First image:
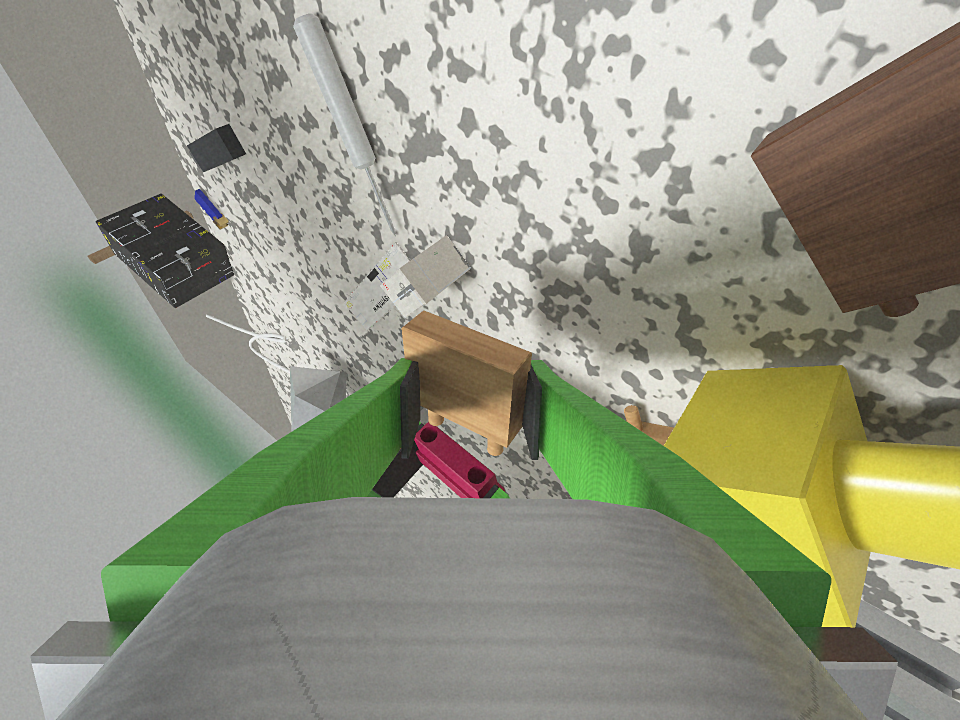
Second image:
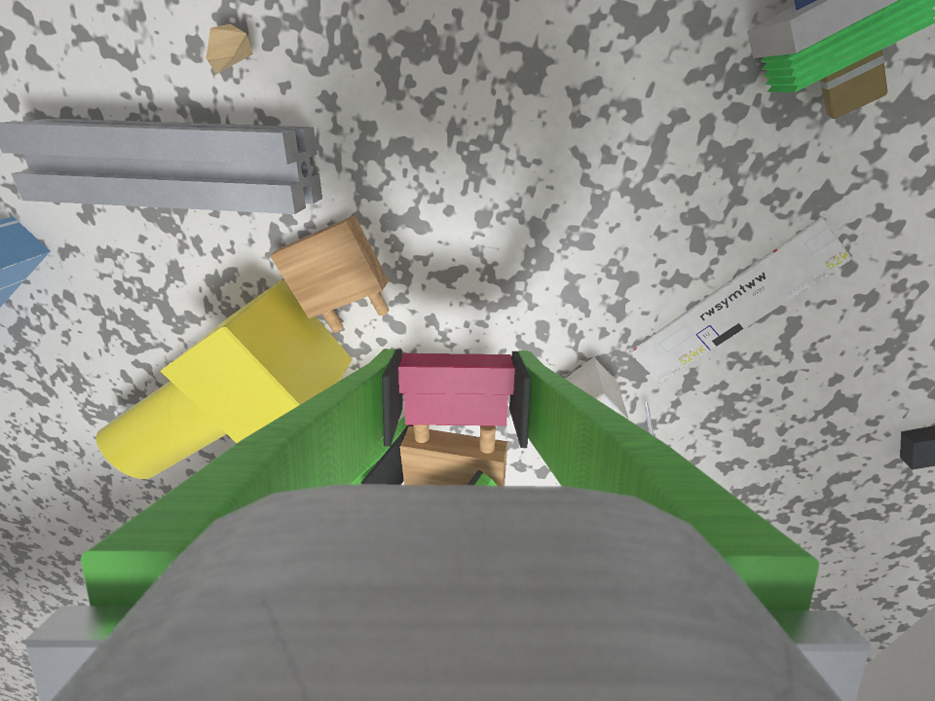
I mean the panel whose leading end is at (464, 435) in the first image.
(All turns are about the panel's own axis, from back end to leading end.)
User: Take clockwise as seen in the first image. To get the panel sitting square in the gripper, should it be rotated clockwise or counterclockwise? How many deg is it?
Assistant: 32 degrees counterclockwise
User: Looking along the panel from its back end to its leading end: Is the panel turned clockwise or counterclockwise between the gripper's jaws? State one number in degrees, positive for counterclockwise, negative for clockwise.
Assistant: -32
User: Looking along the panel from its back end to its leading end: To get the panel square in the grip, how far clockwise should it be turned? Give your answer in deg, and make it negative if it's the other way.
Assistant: -32
